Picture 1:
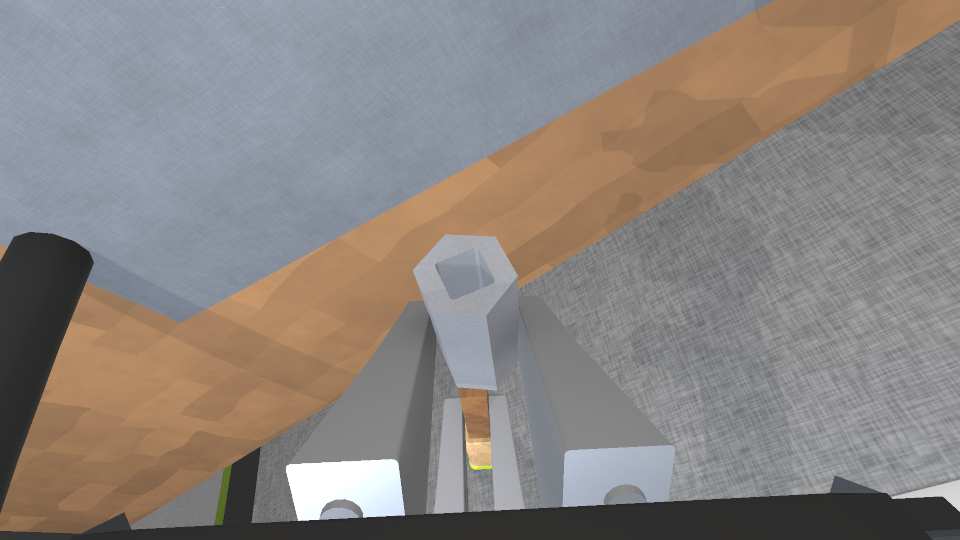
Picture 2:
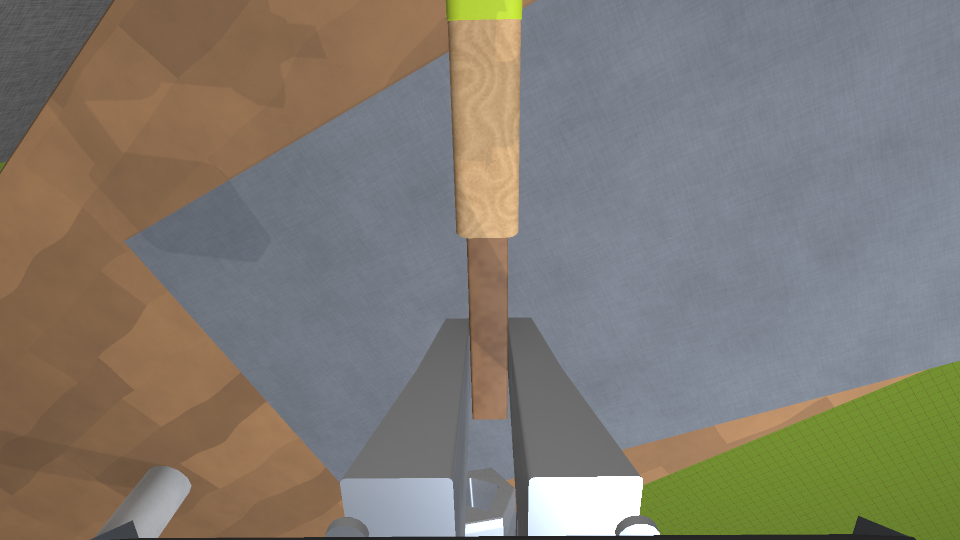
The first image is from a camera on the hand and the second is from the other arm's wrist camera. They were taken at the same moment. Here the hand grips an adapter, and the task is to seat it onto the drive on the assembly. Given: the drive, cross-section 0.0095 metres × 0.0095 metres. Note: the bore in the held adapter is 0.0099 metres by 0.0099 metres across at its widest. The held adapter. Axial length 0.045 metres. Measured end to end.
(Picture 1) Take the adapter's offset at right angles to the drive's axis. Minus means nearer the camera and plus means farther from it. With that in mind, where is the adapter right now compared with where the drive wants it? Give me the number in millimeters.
-3.3 mm
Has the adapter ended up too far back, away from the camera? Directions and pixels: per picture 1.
No
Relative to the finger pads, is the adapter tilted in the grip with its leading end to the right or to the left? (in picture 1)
Right
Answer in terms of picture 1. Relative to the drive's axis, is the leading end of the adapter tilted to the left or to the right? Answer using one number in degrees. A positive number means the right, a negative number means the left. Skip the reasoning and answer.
2
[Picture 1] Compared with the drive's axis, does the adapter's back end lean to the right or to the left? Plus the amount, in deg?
2° left
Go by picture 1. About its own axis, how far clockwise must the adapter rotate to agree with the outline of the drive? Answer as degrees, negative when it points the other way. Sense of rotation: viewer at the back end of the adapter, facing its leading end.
21
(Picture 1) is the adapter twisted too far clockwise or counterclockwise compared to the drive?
counterclockwise
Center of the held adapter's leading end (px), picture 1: [481, 356]
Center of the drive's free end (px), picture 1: [472, 383]
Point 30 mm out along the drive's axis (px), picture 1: [467, 345]
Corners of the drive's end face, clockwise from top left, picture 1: [458, 370], [486, 368], [487, 396], [459, 397]
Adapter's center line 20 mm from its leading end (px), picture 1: [474, 325]
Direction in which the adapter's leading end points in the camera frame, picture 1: [0.08, 0.53, 0.84]
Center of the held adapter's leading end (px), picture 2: [478, 493]
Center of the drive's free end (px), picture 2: [489, 408]
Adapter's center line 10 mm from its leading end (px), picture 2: [480, 518]
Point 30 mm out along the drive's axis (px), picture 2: [490, 487]
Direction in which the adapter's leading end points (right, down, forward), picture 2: [-0.06, -0.92, -0.39]
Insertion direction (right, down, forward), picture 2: [-0.02, -0.91, -0.40]
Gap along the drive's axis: 29.1 mm
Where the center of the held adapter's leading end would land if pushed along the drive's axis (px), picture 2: [476, 415]
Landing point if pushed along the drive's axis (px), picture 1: [484, 391]
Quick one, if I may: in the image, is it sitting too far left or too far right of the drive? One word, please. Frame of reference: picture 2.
left
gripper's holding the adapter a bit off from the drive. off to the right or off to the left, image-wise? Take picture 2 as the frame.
to the left
